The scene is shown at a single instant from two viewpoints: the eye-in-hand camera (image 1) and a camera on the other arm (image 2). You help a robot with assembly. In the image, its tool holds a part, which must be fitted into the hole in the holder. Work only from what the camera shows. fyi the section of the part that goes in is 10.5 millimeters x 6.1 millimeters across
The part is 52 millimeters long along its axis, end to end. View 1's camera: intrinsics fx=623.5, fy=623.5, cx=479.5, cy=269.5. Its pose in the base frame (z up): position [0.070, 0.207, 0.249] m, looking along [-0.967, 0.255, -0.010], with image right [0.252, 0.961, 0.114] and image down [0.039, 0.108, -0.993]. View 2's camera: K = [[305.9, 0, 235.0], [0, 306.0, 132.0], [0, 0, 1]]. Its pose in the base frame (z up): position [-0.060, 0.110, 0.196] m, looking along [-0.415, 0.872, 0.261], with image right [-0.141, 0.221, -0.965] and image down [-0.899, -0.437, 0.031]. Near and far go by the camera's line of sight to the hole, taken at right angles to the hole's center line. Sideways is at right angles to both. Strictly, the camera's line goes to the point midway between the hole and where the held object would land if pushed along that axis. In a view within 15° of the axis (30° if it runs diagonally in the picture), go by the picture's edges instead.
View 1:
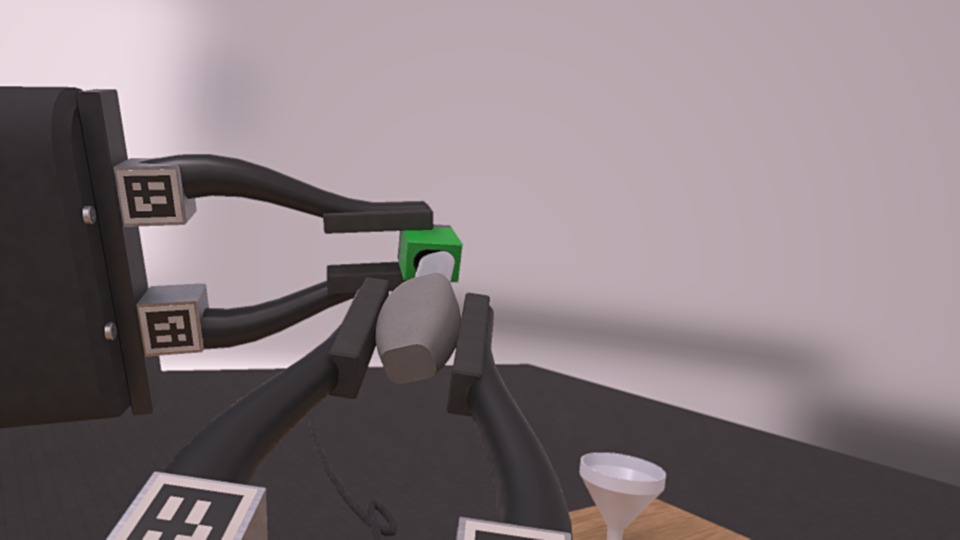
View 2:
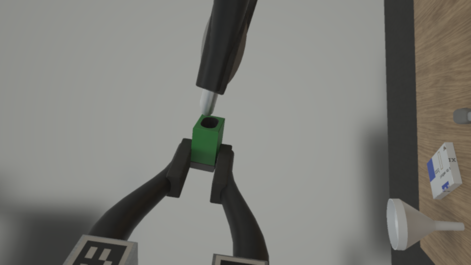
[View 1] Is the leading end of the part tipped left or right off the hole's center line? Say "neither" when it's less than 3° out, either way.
Right

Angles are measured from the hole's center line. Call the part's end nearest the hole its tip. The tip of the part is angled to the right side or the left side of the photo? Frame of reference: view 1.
It is angled to the right side.

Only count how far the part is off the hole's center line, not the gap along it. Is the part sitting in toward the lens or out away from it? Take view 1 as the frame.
in

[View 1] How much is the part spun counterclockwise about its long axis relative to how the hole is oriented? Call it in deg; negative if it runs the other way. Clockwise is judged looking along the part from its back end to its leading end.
25

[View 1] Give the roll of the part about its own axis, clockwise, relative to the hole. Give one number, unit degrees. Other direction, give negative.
-25

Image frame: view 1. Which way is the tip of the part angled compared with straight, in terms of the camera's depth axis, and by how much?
Toward the camera, 2°

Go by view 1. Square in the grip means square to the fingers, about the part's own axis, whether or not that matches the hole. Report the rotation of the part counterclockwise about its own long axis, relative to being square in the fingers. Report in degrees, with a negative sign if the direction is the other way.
25

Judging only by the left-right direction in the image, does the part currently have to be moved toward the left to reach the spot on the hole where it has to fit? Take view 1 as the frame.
Yes

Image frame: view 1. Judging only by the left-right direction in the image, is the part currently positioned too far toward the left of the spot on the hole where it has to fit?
No
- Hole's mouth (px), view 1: (433, 262)
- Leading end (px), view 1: (437, 260)
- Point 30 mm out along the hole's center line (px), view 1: (450, 297)
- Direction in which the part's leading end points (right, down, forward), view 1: [0.06, -0.46, 0.89]
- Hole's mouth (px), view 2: (209, 122)
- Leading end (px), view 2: (205, 109)
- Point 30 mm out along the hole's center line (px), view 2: (216, 63)
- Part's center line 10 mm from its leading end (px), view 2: (209, 94)
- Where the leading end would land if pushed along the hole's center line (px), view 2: (204, 121)
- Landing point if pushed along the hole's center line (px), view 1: (434, 254)
